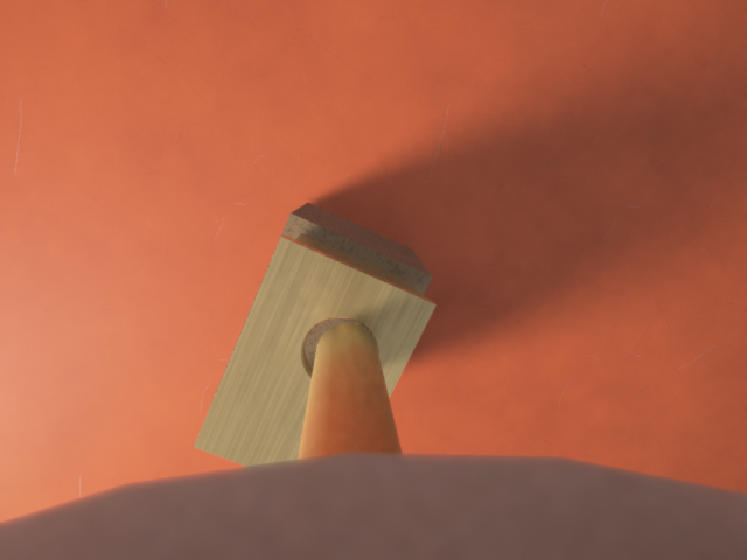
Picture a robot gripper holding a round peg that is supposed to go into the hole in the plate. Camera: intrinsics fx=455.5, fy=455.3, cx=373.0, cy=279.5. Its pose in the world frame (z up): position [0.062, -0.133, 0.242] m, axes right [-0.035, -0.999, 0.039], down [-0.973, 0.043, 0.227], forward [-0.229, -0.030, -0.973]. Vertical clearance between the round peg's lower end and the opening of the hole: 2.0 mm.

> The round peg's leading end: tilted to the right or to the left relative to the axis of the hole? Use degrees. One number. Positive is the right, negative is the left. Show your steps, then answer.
Leading end at (346, 352)
50 mm back along its center line: (349, 423)
If it were straight, that would be at (343, 435)
The difference has a component of 5.4 px to the right
At about 4.33 px/mm, that's 5.4 / 4.33 = 1.2 mm
Its back end leans asin(1.2 / 50) = 1° that way, so its leading end points to the left
=> -1
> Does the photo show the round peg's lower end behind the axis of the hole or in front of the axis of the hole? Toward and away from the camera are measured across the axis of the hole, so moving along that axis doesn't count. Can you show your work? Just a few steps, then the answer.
Leading end at (346, 352), hole at (340, 354)
Gap along the axis ≈ 2.0 mm
Pushed straight in, it lands at (347, 350)
Its miss has a component of 3.9 px toward the viewer
Scale that way ≈ 2.73 px/mm
Offset = 3.9 / 2.73 = 1.4 mm
=> in front
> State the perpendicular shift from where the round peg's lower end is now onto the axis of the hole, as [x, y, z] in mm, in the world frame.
[-1.2, 2.4, 0.0]
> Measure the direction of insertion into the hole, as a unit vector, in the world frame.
[0.00, 0.00, -1.00]
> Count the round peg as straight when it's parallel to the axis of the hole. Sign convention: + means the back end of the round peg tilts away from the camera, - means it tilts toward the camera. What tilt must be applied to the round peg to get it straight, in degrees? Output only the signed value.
+3
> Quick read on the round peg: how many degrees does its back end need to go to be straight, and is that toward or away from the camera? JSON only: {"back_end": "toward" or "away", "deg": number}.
{"back_end": "away", "deg": 3}
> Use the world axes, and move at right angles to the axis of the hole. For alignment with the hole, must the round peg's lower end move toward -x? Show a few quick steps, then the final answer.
Move to the right ≈ -2.3 mm, along [-0.11, -0.99, 0.00]
Move away from the viewer ≈ 1.4 mm, along [-0.99, 0.11, 0.00]
x: -2.3 × -0.11 + 1.4 × -0.99 = -1.1 mm
=> yes
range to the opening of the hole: 15.9 cm
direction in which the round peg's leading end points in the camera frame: [-0.07, -0.17, 0.98]
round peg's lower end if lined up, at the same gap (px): (339, 356)
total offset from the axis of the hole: 2.7 mm
